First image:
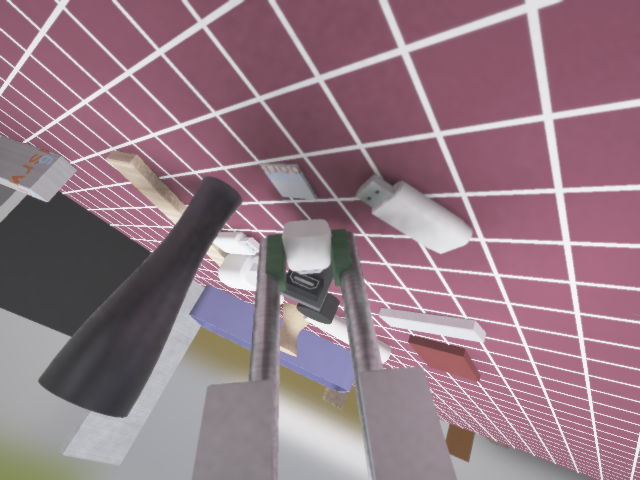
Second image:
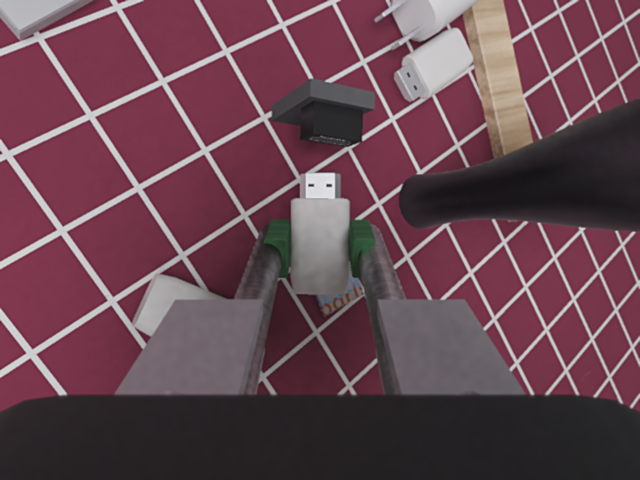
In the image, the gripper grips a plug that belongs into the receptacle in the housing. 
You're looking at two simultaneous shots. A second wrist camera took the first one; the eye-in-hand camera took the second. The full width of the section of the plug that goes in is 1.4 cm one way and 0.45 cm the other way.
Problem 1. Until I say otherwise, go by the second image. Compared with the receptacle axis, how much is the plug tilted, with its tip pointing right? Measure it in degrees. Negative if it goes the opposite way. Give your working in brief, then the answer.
Tip at (320,173)
30 mm back along its center line: (319,259)
If it were straight, that would be at (318,259)
The difference has a component of 1.8 px right
At about 2.87 px/mm, that's 1.8 / 2.87 = 0.6 mm
Its back end leans asin(0.6 / 30) = 1° that way, so its tip points left
=> -1

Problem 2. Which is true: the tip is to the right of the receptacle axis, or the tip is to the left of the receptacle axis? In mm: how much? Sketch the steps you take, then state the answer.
Tip at (320,173), receptacle at (331,140)
Gap along the axis ≈ 11.5 mm
Pushed straight in, it lands at (321,141)
Its miss has a component of 10.1 px left
Scale that way ≈ 2.86 px/mm
Offset = 10.1 / 2.86 = 3.5 mm
=> Left, 3.5 mm

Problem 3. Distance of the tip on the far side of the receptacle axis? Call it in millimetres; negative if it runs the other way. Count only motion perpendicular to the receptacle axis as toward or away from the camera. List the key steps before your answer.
The second image: tip at (320,173), receptacle at (331,140)
The first image: tip at (309,269), receptacle at (303,280)
Let g be the gap along the axis, d the offset away from the second image's camera, and s the offset to the right in the second image
s ≈ -3.5 mm
In the second image it looks 11.5 mm out along the axis: 0.97 g + 0.25 d = 11.5
In the first image it looks 5.2 mm out along the axis: 0.33 g + 0.94 d + 0.02 s = 5.2
Solving: g = 11.4 mm, d = 1.6 mm
=> 1.6

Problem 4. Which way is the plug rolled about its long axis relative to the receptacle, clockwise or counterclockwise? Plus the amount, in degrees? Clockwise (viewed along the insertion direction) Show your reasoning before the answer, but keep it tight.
Across its tip, its midline runs from (300,173) to (340,174)
Matched to the receptacle, that would run from (302,172) to (337,175)
So it's rolled about 28° counterclockwise
=> Counterclockwise, 28°

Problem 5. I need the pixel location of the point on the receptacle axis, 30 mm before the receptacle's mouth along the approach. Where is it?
(329,226)

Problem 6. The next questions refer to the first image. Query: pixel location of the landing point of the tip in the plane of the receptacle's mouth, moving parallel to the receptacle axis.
(310,277)
